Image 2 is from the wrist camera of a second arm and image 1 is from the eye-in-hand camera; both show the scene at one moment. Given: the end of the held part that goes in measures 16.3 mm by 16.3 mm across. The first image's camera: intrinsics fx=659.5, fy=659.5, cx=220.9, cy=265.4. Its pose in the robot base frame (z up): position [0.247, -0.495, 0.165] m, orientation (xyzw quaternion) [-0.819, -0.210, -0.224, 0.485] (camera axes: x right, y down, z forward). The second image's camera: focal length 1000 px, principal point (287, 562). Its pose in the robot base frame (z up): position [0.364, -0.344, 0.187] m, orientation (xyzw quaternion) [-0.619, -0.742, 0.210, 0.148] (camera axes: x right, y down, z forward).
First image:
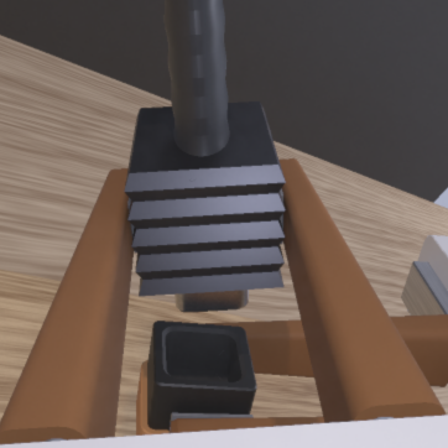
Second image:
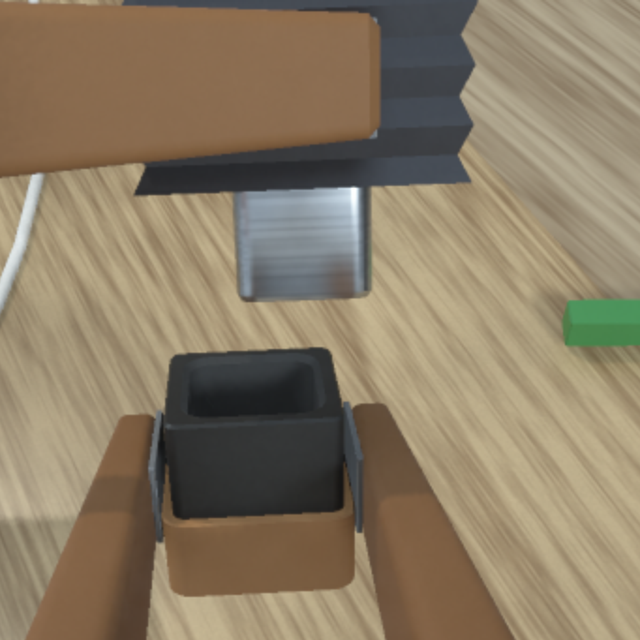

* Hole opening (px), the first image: (203, 352)
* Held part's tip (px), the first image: (211, 291)
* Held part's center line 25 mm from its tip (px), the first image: (205, 193)
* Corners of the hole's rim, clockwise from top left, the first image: (165, 327), (235, 332), (244, 380), (167, 375)
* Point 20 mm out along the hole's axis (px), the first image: (217, 281)
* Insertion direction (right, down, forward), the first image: [-0.17, 0.84, 0.52]
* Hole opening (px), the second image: (252, 383)
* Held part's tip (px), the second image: (304, 291)
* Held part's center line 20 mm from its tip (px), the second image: (299, 117)
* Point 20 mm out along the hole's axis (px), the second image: (244, 232)
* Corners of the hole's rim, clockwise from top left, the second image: (189, 360), (311, 354), (321, 409), (185, 415)
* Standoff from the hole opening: 12.5 mm
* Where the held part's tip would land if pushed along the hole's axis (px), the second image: (305, 382)
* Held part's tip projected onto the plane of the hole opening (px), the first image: (203, 333)
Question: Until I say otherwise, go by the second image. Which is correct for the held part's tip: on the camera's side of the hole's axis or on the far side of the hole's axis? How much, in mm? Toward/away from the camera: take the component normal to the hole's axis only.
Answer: 0.3 mm to the camera's side
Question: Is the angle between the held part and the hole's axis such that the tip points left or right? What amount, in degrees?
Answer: 0.4° right
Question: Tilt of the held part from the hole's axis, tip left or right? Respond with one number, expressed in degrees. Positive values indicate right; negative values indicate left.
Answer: 0.4
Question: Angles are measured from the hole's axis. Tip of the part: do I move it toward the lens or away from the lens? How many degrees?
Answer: Away from the lens, 12.1°
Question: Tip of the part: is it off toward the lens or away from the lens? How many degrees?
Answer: Toward the lens, 12.1°
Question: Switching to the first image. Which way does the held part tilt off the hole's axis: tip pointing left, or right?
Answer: Right
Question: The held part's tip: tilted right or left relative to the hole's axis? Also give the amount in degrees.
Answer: 11.9° right
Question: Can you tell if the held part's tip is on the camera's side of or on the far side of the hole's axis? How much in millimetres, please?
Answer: 7.1 mm to the far side
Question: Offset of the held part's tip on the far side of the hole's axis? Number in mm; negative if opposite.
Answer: 7.1
